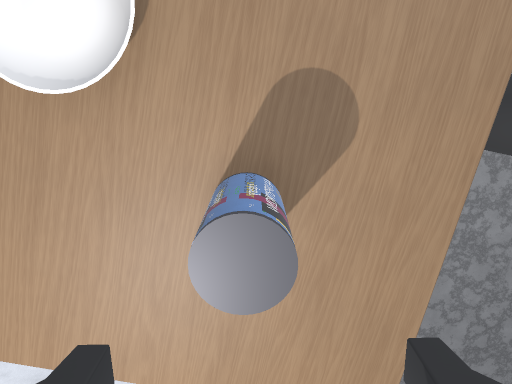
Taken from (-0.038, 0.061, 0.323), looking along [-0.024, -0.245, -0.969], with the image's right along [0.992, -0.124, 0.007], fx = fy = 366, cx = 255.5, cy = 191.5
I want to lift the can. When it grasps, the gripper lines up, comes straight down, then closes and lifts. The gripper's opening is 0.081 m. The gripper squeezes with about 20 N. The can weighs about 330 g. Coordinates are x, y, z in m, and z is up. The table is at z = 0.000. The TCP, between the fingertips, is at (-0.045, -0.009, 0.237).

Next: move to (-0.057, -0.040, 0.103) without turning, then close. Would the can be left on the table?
No.
